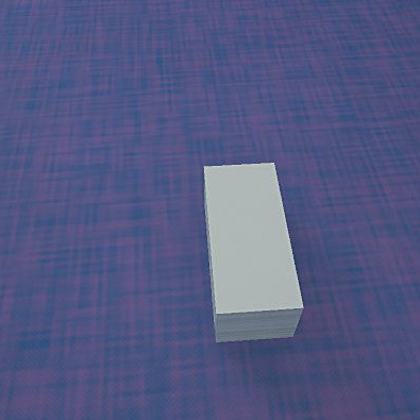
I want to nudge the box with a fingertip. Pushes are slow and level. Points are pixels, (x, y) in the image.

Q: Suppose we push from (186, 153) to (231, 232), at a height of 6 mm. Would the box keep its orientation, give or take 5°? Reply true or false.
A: true
